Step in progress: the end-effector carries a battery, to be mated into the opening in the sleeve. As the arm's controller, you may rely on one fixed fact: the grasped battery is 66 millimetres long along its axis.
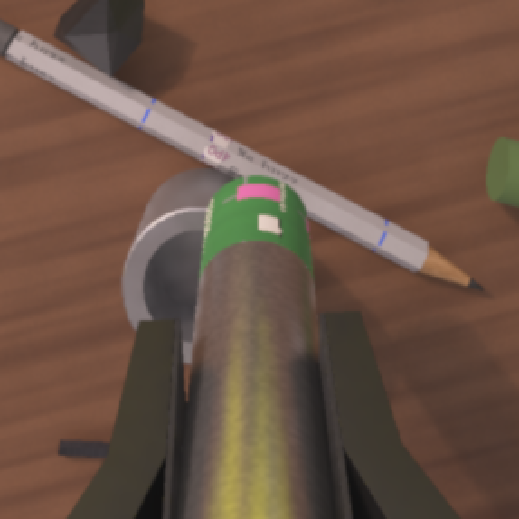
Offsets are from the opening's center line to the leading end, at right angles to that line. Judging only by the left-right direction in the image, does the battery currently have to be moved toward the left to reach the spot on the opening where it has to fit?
Yes

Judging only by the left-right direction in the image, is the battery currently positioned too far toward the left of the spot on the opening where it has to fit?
No

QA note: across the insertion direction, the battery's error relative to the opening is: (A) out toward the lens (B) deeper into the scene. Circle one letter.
A

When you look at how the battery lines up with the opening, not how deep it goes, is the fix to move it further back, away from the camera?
Yes

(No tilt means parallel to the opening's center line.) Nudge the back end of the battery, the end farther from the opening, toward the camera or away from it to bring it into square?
Toward the camera

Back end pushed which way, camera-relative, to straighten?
Toward the camera.
